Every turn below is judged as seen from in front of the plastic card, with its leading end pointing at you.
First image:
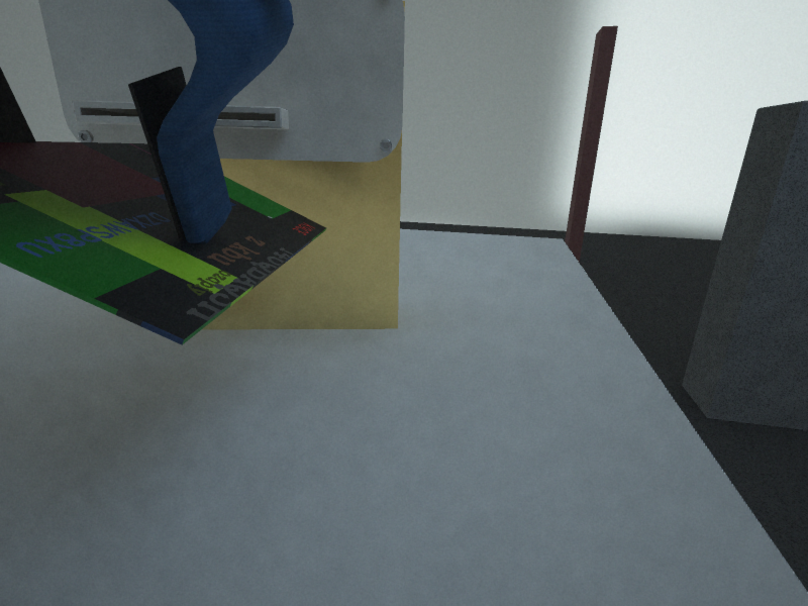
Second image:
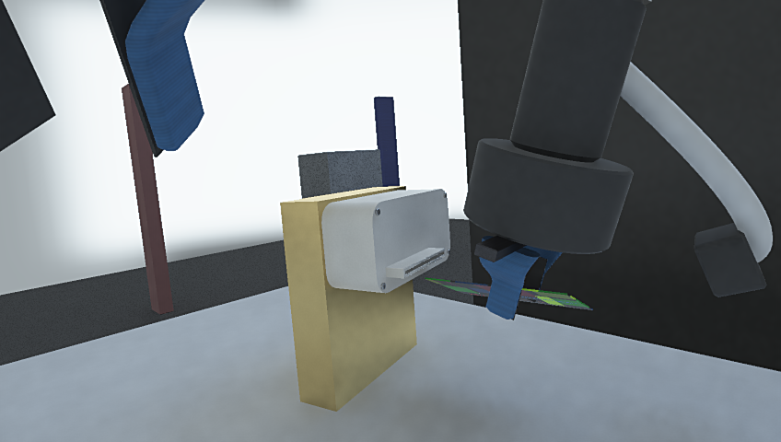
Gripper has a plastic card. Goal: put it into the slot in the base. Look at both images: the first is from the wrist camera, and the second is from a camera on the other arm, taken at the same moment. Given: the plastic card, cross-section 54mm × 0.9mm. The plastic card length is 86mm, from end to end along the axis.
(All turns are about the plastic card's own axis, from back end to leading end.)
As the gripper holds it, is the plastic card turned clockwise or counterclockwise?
Counterclockwise
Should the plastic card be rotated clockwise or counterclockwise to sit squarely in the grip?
Clockwise
